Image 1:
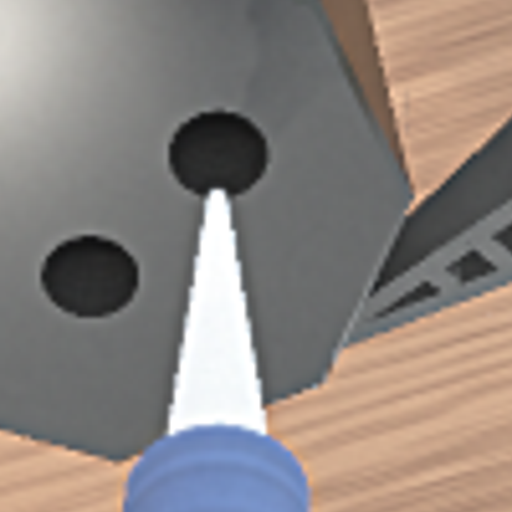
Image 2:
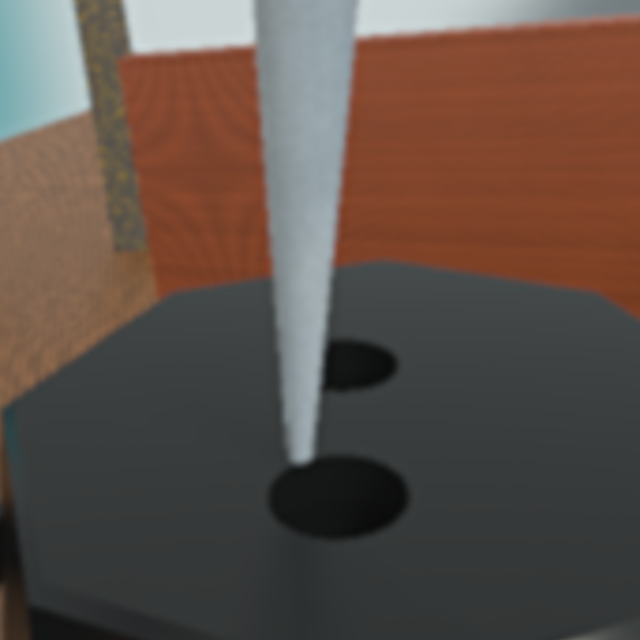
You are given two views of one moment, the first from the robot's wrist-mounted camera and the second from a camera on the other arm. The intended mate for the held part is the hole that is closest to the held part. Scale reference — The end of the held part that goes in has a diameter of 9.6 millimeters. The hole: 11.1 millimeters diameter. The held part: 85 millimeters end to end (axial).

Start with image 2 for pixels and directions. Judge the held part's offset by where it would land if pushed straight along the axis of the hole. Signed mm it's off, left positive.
3.1 mm
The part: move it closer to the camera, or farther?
Closer
